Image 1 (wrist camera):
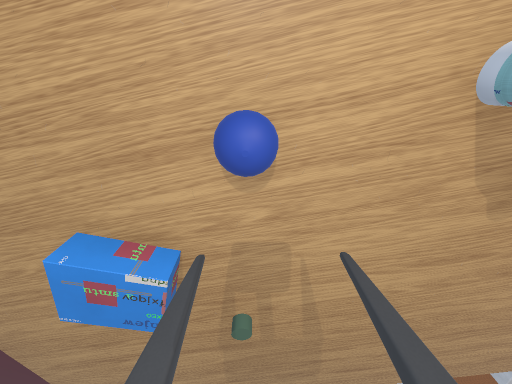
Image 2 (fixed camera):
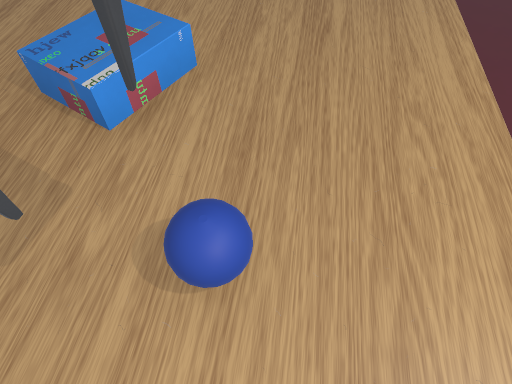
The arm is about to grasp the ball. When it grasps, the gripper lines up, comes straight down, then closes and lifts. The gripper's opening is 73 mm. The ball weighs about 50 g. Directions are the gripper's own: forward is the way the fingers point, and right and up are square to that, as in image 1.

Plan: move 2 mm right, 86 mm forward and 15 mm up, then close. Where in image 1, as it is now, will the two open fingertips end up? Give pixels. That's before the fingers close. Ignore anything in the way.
(225, 171) and (308, 170)

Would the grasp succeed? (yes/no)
no

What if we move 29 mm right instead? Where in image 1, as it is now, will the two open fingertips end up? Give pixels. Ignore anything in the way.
(258, 255) and (392, 253)

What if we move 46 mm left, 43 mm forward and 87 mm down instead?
(175, 292) and (255, 291)

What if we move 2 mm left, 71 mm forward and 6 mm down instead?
(220, 201) and (304, 200)

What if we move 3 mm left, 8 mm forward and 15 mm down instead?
(205, 264) and (325, 262)

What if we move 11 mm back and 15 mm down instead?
(204, 292) and (342, 289)

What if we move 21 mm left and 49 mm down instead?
(182, 313) and (294, 311)

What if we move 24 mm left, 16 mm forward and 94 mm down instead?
(193, 328) and (282, 326)
